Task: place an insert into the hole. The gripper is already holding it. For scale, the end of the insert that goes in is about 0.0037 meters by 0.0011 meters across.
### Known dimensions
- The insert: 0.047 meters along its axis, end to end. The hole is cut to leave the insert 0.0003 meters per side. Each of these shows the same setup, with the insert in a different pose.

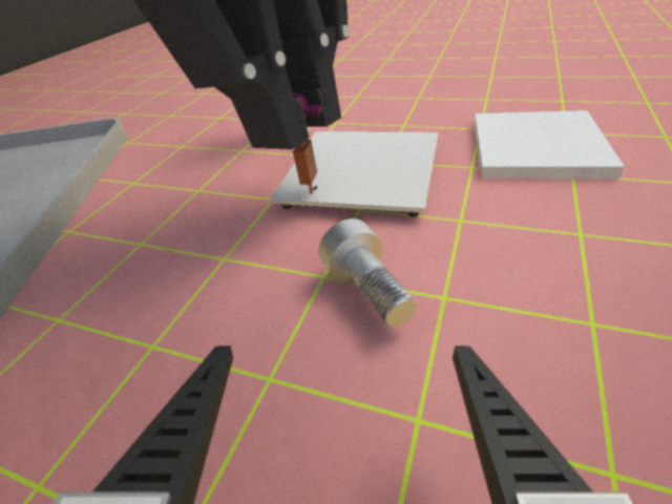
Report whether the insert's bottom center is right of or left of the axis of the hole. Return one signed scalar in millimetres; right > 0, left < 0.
-2.0
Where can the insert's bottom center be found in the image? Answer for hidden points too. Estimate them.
x=311, y=192
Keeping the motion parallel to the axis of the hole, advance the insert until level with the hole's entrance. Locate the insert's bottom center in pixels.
x=311, y=192
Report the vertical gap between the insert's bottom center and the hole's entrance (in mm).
0.2 mm

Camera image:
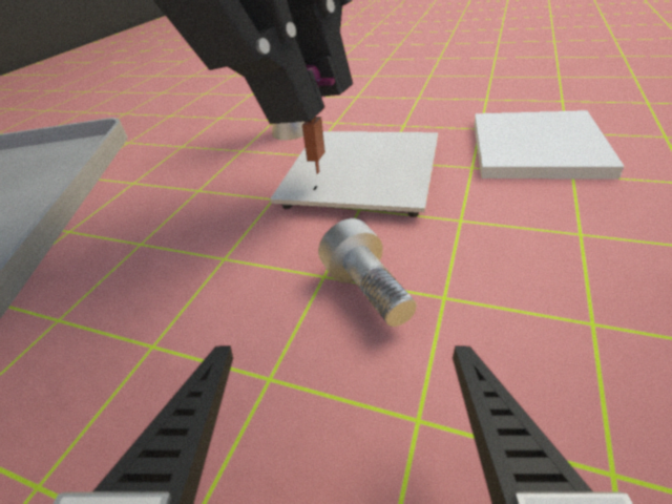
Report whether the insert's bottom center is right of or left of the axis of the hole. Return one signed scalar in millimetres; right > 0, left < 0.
2.6
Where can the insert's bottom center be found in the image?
x=318, y=172
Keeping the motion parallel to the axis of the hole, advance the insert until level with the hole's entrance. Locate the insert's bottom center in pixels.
x=320, y=188
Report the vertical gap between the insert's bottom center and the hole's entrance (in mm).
8.7 mm
